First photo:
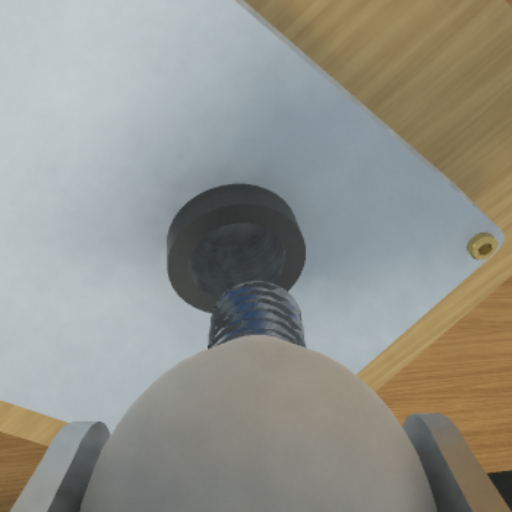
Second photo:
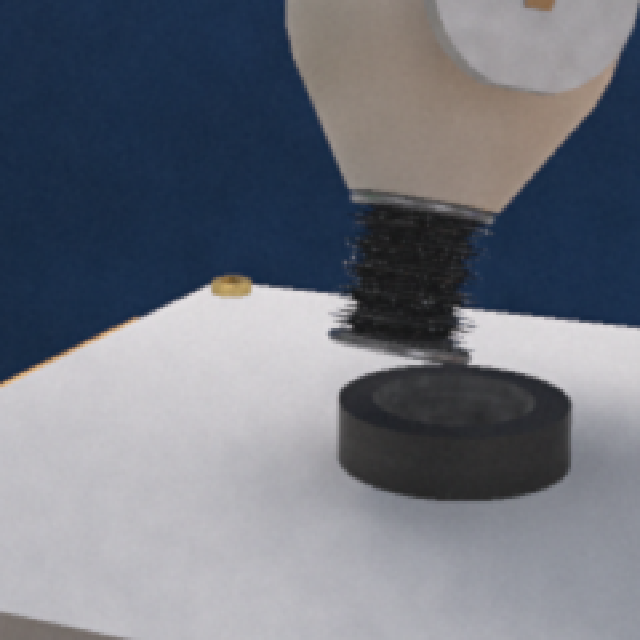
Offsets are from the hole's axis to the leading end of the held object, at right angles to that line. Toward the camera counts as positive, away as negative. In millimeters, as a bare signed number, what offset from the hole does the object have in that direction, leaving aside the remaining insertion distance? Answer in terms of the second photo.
5
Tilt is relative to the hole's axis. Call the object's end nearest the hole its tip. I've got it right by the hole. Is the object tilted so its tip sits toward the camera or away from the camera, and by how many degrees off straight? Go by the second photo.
Tip toward the camera, 13°
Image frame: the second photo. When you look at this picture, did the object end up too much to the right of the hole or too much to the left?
left
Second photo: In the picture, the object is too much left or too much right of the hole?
Too much left
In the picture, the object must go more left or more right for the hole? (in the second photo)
More right
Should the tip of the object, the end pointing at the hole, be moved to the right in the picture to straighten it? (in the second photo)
Yes
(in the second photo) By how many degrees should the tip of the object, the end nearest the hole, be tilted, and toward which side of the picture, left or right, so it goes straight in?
9° to the right
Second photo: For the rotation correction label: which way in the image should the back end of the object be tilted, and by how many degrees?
Left, 9°
